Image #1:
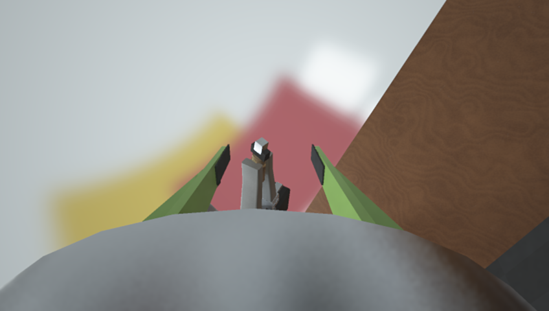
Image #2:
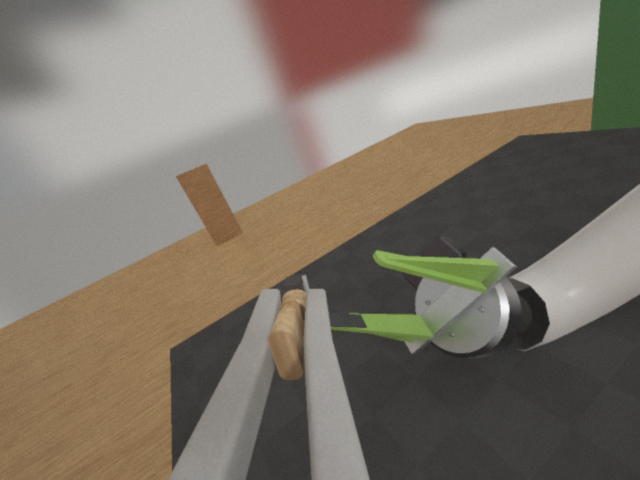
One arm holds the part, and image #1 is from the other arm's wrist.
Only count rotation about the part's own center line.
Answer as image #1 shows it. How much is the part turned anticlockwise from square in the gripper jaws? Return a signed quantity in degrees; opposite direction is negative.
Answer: -12
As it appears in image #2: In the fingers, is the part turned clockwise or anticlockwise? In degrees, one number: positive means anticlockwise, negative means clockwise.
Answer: 12
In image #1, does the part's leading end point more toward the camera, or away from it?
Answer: toward
